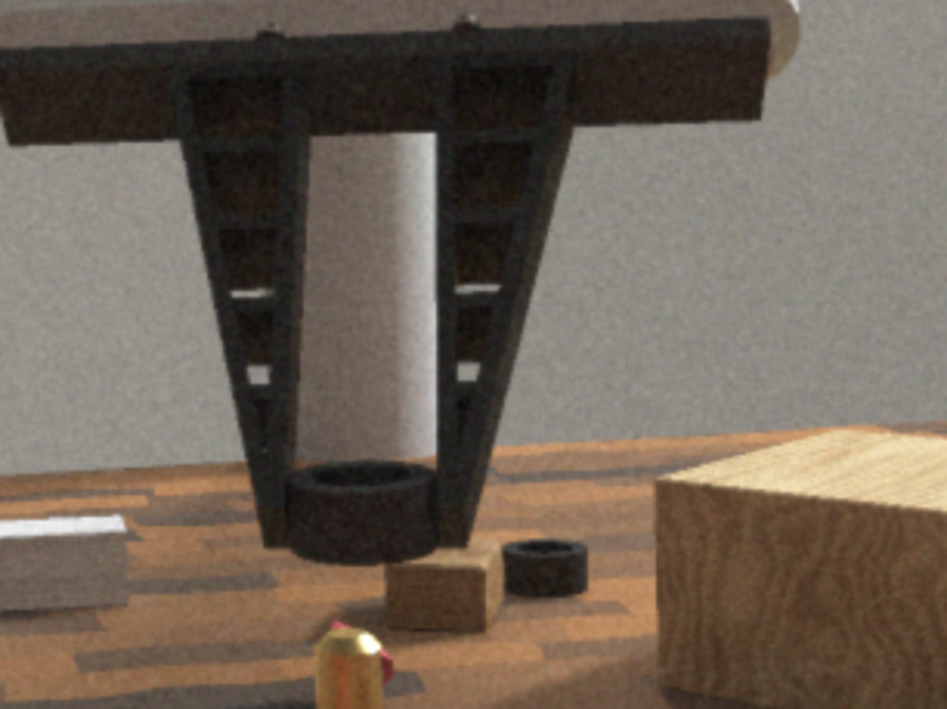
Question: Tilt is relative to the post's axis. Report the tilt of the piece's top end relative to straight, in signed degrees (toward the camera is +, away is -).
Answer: +2°
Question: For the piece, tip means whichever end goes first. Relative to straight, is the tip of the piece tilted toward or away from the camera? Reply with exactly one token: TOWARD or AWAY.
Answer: AWAY
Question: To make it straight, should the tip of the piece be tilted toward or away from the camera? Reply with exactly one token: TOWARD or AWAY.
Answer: TOWARD
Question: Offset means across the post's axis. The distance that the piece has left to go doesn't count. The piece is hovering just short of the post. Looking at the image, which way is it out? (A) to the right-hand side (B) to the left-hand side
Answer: A
